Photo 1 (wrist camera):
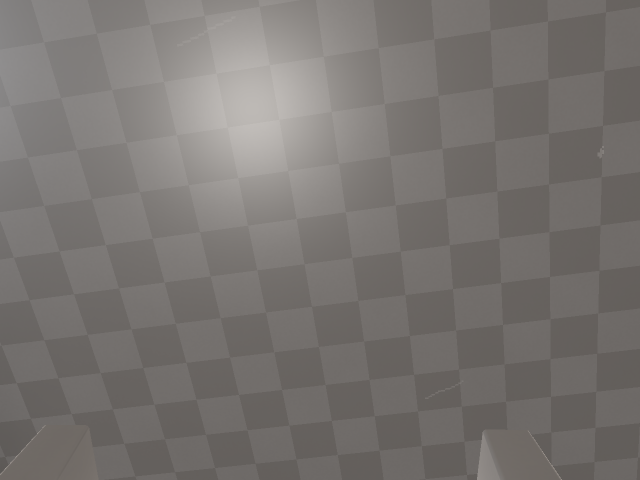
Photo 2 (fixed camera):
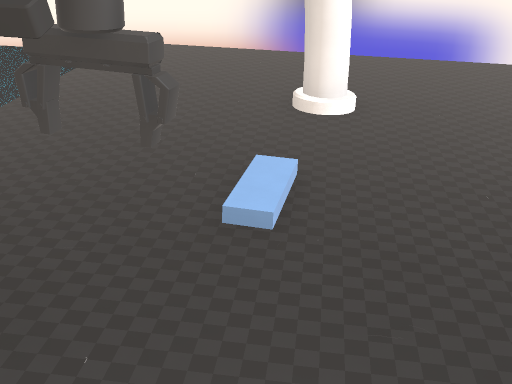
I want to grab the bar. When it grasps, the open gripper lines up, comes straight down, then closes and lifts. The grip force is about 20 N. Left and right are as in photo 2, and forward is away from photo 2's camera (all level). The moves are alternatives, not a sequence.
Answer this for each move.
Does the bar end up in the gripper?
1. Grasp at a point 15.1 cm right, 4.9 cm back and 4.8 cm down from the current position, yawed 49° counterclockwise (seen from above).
No.
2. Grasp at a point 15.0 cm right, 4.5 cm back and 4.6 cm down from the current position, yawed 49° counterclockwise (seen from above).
No.
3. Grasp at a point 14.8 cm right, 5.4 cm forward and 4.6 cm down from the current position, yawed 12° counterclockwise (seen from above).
Yes.
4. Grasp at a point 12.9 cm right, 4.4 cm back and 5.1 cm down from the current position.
Yes.
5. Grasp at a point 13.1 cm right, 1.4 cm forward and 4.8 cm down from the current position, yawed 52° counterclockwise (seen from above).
No.
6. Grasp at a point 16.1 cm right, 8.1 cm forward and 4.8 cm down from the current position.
Yes.
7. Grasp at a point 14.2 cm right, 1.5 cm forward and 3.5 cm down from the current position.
No.
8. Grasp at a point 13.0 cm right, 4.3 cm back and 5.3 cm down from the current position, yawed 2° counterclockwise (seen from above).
Yes.
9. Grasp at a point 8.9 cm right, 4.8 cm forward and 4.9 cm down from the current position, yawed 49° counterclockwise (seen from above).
No.
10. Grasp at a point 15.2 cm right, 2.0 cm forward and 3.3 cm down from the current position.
No.
